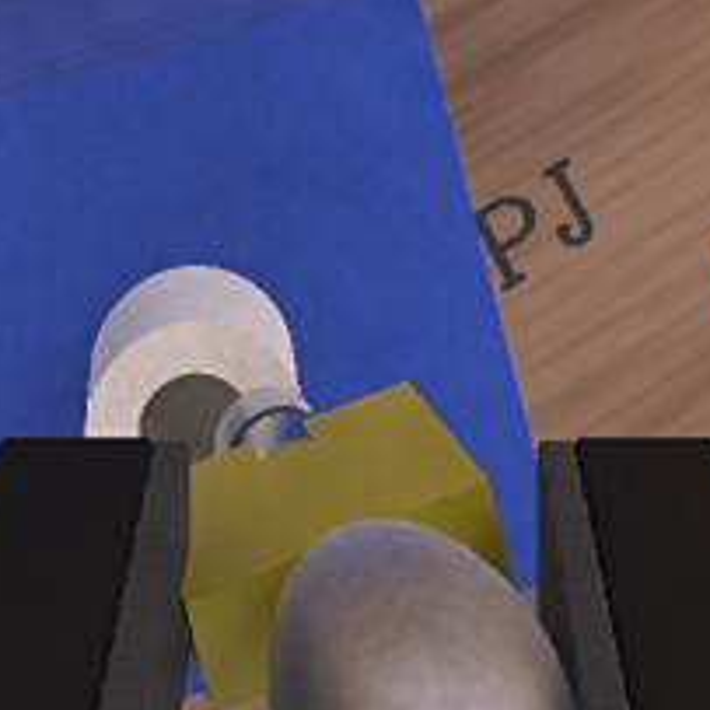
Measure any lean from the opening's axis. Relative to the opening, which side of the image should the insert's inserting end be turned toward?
Right
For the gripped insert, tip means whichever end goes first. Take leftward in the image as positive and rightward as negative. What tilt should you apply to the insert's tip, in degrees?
-9.5°
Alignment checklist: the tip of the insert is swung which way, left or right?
left
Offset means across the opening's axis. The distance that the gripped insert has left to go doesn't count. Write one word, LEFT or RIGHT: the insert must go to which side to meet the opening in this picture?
LEFT
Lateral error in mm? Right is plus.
4.4 mm
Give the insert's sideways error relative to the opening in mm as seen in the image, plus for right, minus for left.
+4.4 mm
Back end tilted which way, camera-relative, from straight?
Toward the camera.
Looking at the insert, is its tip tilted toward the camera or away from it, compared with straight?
away
